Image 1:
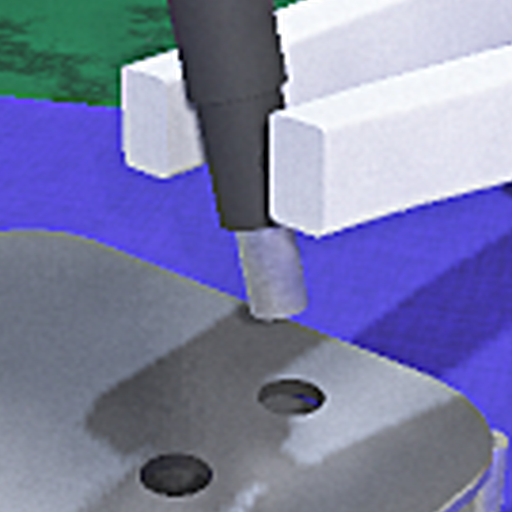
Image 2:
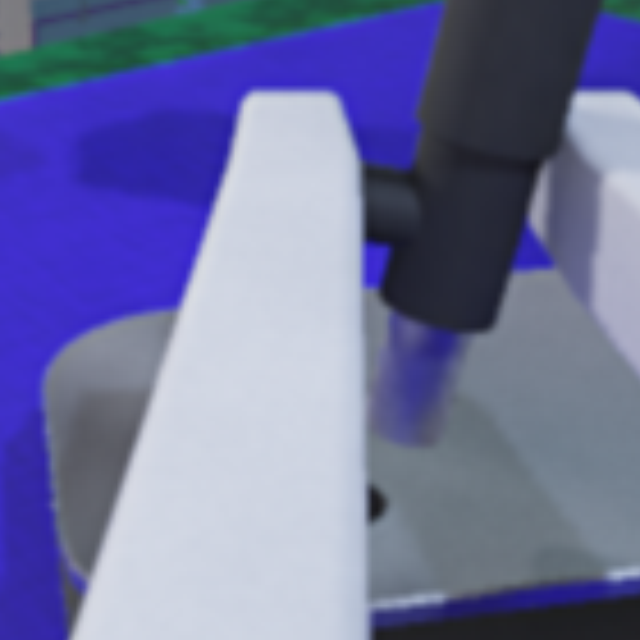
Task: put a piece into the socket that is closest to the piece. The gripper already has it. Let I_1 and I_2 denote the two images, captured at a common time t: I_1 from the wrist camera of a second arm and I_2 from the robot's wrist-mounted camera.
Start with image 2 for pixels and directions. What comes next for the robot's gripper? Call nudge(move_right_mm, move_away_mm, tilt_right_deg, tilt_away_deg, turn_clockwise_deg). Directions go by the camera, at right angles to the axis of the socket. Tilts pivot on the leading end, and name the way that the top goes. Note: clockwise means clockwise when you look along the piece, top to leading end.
nudge(-6.2, 2.5, -15, -3, 0)
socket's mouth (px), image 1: [291, 397]
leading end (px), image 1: [280, 309]
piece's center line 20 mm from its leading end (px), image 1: [254, 174]
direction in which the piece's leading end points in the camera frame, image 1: [0.21, 0.94, 0.29]
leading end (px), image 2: [401, 428]
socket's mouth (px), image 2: [342, 503]
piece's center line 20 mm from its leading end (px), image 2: [452, 249]
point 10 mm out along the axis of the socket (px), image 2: [341, 420]
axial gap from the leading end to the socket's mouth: 1.06 cm
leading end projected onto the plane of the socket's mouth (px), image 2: [402, 517]
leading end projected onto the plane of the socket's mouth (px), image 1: [279, 372]
